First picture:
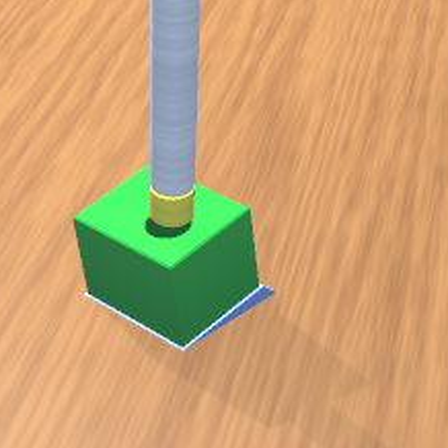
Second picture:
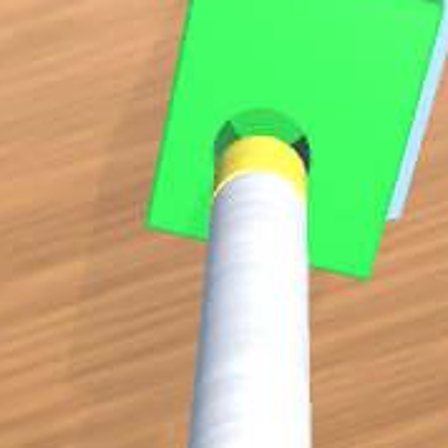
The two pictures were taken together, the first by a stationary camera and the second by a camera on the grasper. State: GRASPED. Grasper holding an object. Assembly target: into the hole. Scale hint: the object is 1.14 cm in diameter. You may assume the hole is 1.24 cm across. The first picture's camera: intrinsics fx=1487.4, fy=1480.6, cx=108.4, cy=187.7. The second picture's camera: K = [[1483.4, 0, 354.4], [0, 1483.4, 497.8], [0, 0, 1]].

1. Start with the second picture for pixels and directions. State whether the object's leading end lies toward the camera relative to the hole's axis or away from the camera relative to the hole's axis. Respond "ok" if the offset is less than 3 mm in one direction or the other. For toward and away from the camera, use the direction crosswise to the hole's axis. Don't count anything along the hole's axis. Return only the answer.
ok
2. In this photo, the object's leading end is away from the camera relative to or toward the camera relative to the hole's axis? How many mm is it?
Away, 1.4 mm
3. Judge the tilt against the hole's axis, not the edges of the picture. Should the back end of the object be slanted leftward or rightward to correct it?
It should be slanted leftward.
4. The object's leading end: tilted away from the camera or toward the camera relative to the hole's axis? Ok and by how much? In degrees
Toward, 8°
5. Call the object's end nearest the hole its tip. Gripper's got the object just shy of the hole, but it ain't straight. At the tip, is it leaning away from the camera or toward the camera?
Toward
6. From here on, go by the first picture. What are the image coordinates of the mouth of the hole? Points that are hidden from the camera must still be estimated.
(168,223)
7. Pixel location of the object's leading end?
(171,215)
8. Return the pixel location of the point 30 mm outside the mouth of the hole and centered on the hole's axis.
(153,128)
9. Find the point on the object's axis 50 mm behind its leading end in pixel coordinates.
(174,53)
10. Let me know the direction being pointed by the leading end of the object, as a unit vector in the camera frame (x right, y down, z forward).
[0.01, 0.77, 0.63]
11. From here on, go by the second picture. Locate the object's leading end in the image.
(260,175)
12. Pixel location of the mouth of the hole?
(261,157)
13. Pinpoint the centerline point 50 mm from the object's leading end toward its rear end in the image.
(251,397)
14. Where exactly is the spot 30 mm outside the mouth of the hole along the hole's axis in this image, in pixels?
(248,237)
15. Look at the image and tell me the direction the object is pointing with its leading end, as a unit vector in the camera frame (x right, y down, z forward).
[-0.03, -0.60, 0.80]
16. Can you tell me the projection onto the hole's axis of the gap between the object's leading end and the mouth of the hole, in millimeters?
3.0 mm
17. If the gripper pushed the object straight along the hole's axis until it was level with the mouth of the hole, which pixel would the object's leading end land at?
(261,168)
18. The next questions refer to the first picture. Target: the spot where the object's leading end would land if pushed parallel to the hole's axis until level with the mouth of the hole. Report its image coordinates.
(173,224)
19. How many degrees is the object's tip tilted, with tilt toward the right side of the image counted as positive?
-7°
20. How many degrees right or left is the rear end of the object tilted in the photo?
7° right.
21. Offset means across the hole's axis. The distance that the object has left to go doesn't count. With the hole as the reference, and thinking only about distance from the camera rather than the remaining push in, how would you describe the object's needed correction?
Further from the camera
